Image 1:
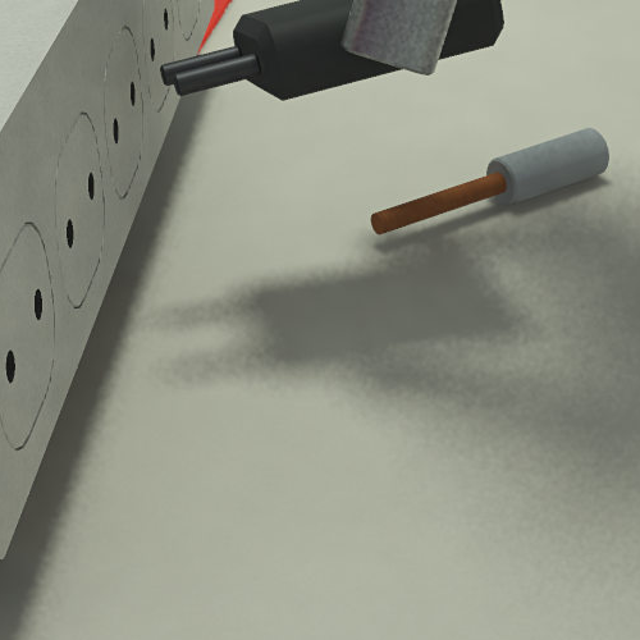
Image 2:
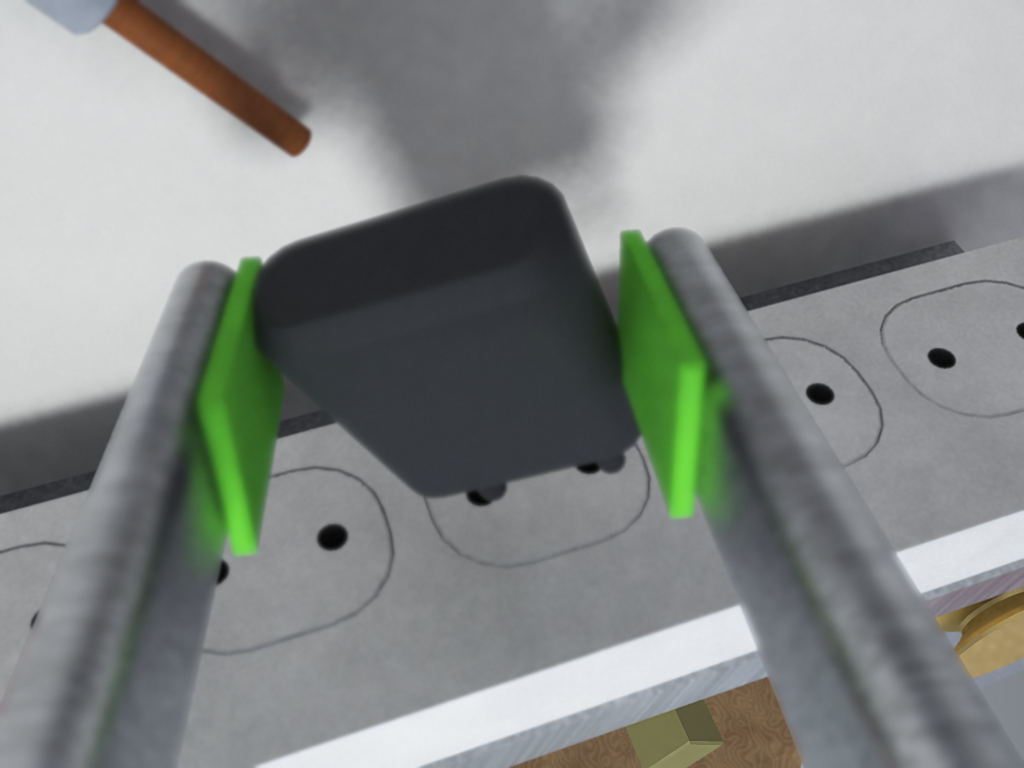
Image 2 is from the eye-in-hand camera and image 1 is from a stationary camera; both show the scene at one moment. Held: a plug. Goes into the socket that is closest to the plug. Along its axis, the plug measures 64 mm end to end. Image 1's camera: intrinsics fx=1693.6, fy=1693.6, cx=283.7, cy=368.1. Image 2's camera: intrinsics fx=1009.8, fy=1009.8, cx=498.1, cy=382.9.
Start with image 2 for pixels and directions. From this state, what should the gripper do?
Swing the plug's back end 16° to the right and 14° further from the camera, pivoting on its tip. Turn it 14° anticlockwise, as seen from its back end. Shift the plug 2.8 mm to the left and 5.8 mm further from the camera. Then guide it straight in.
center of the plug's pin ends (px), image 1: (168, 80)
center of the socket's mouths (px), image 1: (124, 111)
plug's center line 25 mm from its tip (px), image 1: (290, 49)
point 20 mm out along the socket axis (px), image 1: (224, 109)
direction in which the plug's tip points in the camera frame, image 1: [-0.95, 0.27, -0.13]
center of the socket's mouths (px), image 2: (535, 477)
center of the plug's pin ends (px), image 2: (552, 475)
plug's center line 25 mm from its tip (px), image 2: (506, 411)
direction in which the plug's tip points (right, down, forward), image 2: [0.29, 0.42, 0.86]
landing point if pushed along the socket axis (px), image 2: (551, 508)
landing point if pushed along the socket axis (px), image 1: (120, 81)

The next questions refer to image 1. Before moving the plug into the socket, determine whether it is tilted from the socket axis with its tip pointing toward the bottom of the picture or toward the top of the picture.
down

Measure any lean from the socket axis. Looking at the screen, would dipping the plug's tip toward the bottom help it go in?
No
